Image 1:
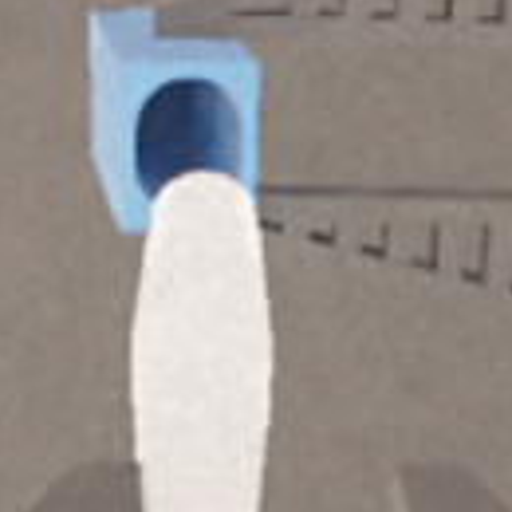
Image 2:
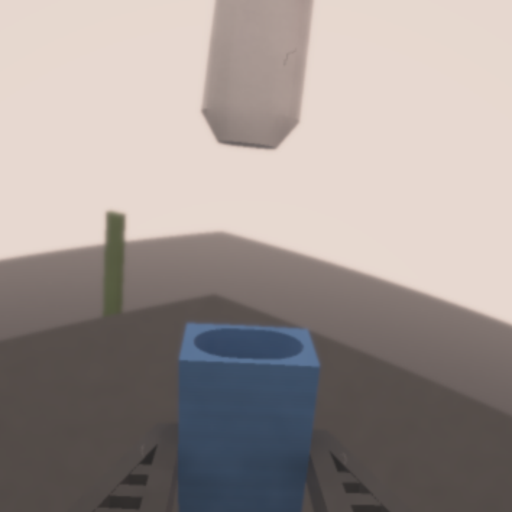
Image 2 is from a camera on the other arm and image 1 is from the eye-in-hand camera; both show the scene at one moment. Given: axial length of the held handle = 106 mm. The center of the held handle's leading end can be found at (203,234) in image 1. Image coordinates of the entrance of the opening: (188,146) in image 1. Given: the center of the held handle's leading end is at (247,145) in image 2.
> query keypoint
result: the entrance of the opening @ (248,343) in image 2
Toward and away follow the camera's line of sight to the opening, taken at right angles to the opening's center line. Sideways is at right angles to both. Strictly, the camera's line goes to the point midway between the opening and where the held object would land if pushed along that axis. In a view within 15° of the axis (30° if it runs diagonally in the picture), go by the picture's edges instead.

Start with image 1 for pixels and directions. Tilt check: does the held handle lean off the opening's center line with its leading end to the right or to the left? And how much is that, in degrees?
right, 6°
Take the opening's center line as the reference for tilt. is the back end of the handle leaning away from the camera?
no
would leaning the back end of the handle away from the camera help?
yes
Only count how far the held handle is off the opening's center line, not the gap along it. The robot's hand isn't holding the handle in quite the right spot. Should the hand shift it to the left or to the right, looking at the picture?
It should shift it to the right.
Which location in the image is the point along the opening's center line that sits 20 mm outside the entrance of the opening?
(217,195)
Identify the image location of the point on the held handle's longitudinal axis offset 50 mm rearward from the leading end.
(200,415)
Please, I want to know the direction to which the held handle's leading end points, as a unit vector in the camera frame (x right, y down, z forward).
[-0.01, -0.37, 0.93]
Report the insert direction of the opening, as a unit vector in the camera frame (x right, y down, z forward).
[-0.17, -0.42, 0.89]
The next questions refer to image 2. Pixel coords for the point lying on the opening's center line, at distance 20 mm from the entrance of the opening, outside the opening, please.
(257,200)
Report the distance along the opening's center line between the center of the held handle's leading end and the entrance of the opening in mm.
27.2 mm
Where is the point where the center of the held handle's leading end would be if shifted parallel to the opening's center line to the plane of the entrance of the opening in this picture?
(236,336)
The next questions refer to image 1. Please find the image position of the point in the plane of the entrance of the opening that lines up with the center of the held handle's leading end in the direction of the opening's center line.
(166,162)
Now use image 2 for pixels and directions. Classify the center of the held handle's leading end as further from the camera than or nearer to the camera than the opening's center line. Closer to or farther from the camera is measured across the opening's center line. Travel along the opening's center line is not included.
further
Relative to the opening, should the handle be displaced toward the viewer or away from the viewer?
Toward the viewer
